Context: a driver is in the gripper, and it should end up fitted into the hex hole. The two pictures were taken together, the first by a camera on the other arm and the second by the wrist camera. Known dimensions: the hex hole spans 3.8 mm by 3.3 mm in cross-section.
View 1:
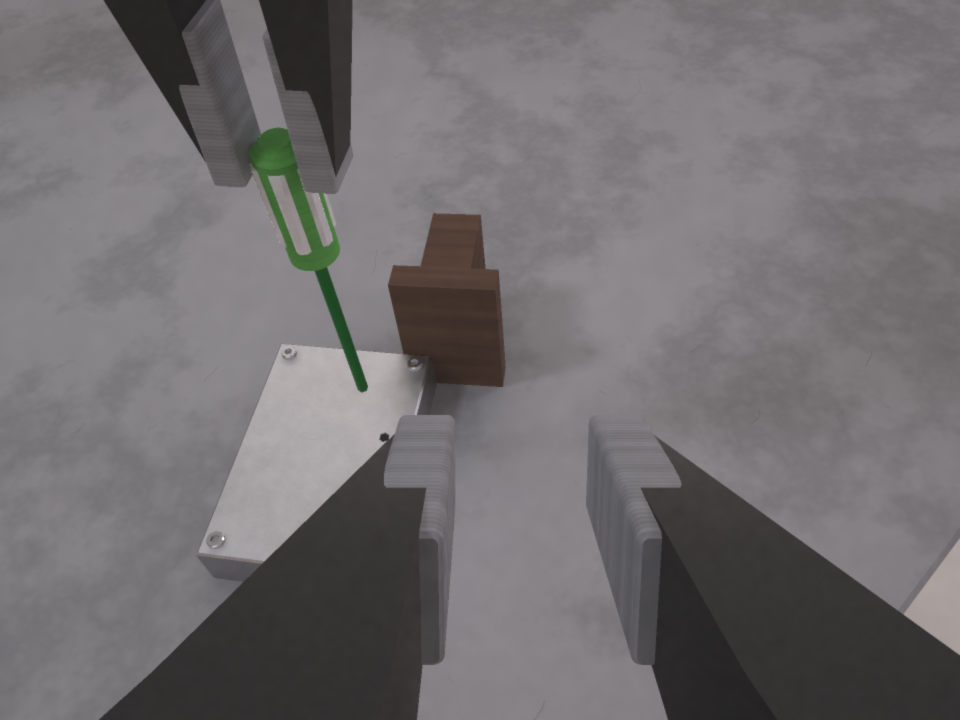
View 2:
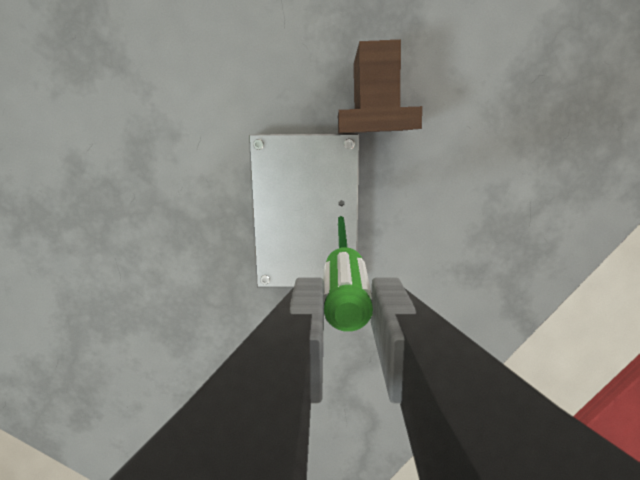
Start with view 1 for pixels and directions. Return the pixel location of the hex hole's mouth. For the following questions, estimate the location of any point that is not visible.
(384, 437)
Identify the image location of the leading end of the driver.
(363, 388)
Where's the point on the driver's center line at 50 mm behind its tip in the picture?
(328, 290)
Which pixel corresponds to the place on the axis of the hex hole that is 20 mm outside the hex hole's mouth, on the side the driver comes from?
(374, 405)
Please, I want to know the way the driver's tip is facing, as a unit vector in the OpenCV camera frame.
[0.07, 0.58, 0.81]
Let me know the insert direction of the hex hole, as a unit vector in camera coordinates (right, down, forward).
[0.07, 0.62, 0.78]
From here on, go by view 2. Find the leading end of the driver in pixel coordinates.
(340, 218)
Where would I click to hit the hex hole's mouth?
(341, 203)
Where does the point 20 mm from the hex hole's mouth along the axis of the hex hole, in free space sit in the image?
(342, 209)
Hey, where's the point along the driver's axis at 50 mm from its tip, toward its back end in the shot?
(343, 250)
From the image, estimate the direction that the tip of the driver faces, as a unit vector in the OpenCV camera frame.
[0.01, -0.32, 0.95]
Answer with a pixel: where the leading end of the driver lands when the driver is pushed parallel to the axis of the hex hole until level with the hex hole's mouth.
(340, 207)
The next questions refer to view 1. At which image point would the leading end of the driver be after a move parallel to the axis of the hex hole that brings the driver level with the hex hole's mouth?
(379, 443)
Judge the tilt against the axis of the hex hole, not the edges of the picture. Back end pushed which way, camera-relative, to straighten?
Away from the camera.
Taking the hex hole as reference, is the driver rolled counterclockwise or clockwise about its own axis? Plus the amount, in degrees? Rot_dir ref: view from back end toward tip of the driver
Can't tell exactly from this view: somewhere between 20° clockwise and 9° counterclockwise. A closer look or another angle would help.
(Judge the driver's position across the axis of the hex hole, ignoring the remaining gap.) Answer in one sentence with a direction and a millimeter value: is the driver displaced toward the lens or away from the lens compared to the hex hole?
It is displaced 2.0 mm toward the lens.
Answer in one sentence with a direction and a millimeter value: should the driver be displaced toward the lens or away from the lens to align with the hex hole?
It should be displaced 2.0 mm away from the lens.
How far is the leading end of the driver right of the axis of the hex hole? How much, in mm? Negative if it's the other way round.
-2.0
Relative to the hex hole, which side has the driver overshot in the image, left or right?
Left
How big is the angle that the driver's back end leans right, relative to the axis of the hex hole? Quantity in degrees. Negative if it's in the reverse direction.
-1
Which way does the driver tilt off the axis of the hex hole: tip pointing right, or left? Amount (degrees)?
right, 1°
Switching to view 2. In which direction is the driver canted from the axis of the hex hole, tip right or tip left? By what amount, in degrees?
0°
